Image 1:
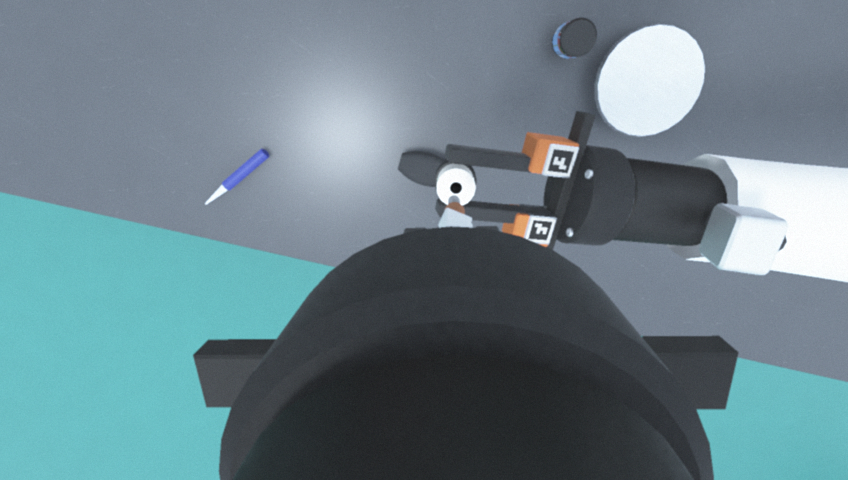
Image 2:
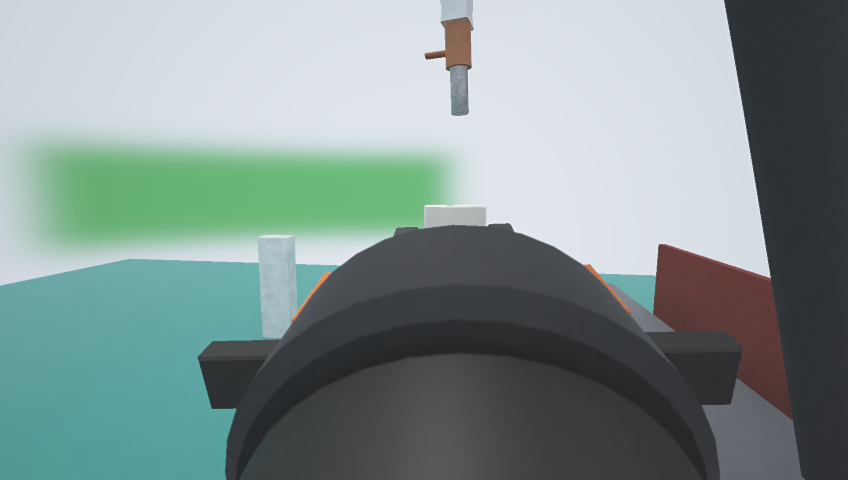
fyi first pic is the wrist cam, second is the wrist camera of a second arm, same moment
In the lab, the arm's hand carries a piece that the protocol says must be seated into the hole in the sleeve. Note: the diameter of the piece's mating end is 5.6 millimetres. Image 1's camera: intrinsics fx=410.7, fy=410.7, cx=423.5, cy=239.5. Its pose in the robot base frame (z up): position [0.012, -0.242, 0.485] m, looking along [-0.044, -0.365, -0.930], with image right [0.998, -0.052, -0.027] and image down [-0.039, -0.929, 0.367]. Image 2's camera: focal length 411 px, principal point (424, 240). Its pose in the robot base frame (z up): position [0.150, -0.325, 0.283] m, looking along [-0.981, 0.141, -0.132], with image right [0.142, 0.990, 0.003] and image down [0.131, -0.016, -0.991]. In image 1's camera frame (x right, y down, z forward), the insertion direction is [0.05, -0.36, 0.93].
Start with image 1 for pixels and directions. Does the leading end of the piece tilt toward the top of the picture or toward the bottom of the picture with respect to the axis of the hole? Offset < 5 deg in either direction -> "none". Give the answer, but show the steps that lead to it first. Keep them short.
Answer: Leading end at (454, 200)
30 mm back along its center line: (455, 225)
If it were straight, that would be at (455, 221)
The difference has a component of 3.6 px toward the bottom of the picture
At about 2.47 px/mm, that's 3.6 / 2.47 = 1.5 mm
Its rear end leans asin(1.5 / 30) = 3° that way, so its leading end points toward the top of the picture
=> none

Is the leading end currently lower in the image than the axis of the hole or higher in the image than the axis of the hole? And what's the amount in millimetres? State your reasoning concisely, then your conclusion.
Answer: Leading end at (454, 200), hole at (456, 188)
Gap along the axis ≈ 28.9 mm
Pushed straight in, it lands at (453, 185)
Its miss has a component of 2.4 px toward the top of the picture
Scale that way ≈ 1.89 px/mm
Offset = 2.4 / 1.89 = 1.3 mm
=> higher, 1.3 mm

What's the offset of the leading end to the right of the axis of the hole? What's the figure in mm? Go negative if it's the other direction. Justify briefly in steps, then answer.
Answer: Leading end at (454, 200), hole at (456, 188)
Gap along the axis ≈ 28.9 mm
Pushed straight in, it lands at (453, 185)
Its miss has a component of 2.8 px to the left
Scale that way ≈ 1.93 px/mm
Offset = 2.8 / 1.93 = 1.5 mm
=> -1.5
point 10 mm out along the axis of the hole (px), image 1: (456, 192)
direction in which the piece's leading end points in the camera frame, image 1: [0.05, -0.40, 0.91]
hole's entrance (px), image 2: (455, 205)
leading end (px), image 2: (460, 114)
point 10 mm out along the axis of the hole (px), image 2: (455, 174)
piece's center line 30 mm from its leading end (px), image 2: (457, 15)
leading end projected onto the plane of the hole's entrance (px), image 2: (458, 205)

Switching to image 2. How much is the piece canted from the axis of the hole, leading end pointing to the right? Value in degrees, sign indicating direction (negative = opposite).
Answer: 3

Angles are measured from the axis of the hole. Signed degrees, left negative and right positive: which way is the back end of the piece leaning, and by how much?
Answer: -3°

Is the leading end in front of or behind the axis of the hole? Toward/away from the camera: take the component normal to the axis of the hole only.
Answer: behind

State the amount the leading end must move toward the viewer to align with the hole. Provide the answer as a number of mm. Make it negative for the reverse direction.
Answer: 1.7
